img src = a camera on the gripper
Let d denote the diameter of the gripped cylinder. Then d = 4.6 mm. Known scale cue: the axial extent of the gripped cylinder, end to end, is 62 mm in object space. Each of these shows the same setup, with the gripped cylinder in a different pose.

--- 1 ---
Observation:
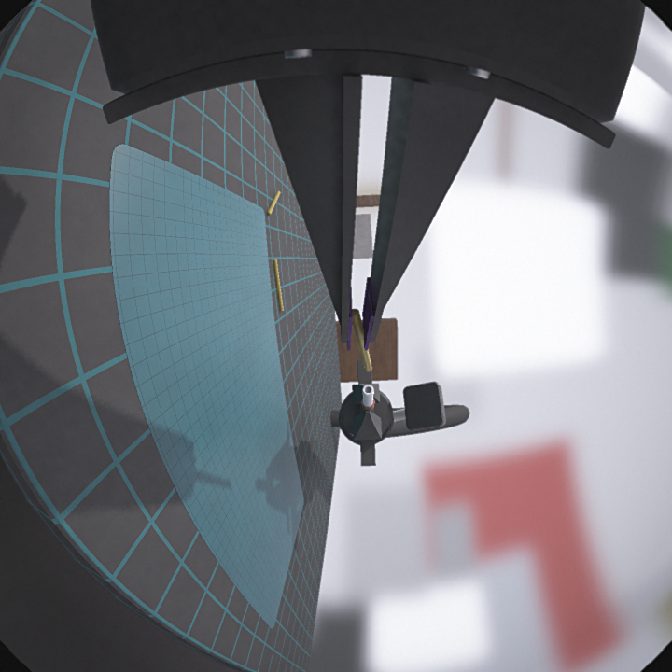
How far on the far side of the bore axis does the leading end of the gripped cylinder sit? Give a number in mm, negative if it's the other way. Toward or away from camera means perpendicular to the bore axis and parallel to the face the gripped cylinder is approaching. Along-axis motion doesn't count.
-2

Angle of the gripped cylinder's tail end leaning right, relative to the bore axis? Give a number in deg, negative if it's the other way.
-6

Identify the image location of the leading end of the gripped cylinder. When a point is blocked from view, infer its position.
(368, 368)

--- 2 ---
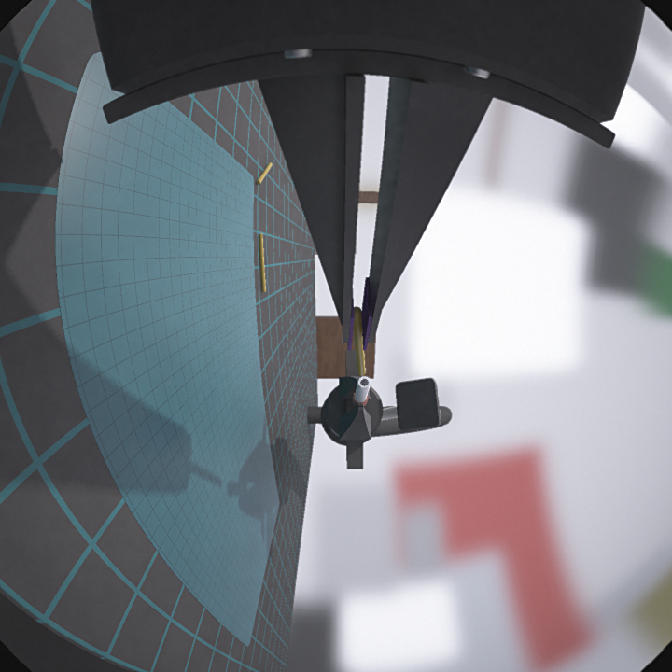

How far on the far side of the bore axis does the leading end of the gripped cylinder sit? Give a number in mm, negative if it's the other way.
1

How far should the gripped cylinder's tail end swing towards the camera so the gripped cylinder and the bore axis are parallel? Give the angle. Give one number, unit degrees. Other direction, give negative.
2

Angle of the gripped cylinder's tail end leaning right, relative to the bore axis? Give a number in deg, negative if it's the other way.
-8

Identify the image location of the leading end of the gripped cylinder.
(361, 373)

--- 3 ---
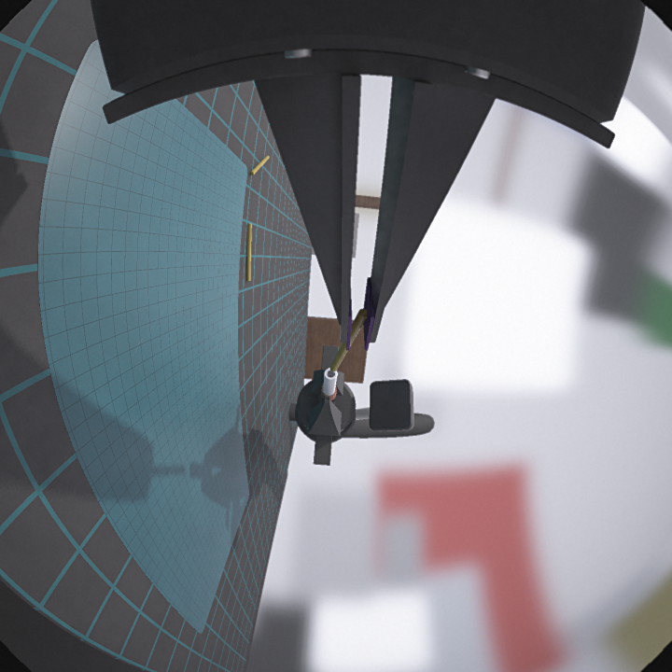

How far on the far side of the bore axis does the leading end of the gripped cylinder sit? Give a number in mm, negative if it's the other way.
0

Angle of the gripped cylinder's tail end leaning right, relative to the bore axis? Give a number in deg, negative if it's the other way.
10

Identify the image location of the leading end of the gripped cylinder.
(333, 368)

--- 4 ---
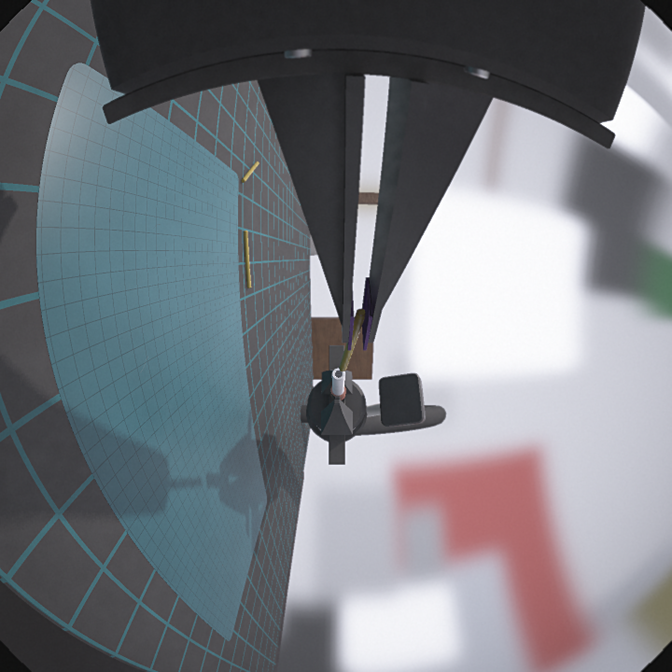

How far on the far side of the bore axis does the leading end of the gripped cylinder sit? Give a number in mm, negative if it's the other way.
0

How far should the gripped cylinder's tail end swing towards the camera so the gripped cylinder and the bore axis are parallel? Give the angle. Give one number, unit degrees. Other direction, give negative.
0

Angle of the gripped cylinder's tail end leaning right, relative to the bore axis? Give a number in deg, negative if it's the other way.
7

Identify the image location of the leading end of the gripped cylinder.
(342, 368)

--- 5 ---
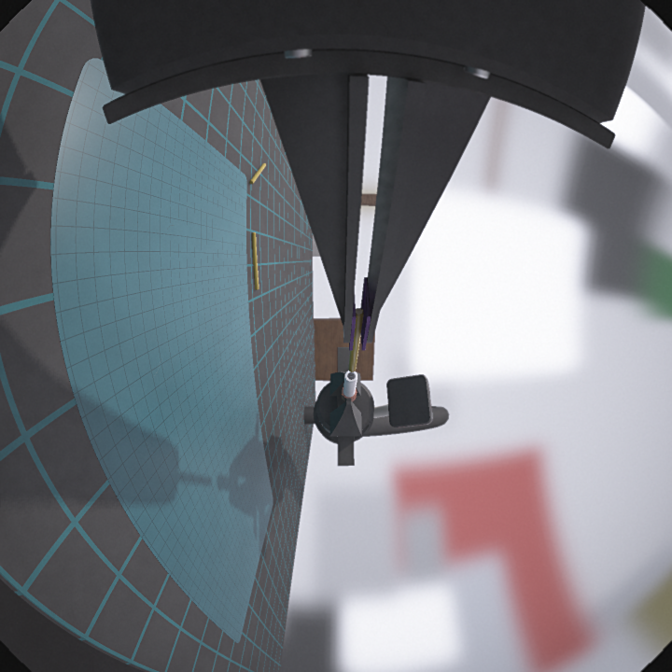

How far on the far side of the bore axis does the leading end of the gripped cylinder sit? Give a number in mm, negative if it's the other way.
0

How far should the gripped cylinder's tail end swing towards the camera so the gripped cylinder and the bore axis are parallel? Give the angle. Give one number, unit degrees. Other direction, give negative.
0

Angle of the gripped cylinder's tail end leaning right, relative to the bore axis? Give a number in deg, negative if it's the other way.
0

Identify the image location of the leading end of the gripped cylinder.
(352, 369)
